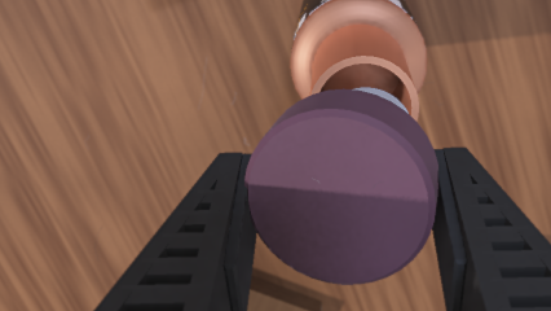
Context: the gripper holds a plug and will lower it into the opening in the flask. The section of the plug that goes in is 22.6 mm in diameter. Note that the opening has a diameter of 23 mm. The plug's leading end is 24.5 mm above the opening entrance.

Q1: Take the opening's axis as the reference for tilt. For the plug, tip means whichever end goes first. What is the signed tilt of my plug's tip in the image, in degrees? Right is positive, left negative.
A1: 11°
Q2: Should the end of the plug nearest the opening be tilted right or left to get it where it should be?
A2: left
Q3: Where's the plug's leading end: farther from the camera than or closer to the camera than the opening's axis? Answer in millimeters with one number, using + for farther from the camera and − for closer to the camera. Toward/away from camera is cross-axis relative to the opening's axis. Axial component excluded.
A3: -4.0
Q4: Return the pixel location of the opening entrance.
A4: [363, 109]
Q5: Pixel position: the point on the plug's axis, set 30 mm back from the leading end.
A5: [339, 196]
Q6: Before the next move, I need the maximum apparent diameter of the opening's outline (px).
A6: 95 px
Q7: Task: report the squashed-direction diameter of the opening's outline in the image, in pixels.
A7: 89 px
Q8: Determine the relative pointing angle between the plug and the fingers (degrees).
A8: 18 deg
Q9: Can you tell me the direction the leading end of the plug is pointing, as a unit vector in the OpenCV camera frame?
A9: [0.20, -0.36, 0.91]
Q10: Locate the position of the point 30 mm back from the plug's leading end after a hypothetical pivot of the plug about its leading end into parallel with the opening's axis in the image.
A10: [375, 199]
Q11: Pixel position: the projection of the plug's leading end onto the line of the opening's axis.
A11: [368, 149]
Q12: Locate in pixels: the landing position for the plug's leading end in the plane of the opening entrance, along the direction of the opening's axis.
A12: [363, 93]
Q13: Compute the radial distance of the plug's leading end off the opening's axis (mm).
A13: 4.0 mm
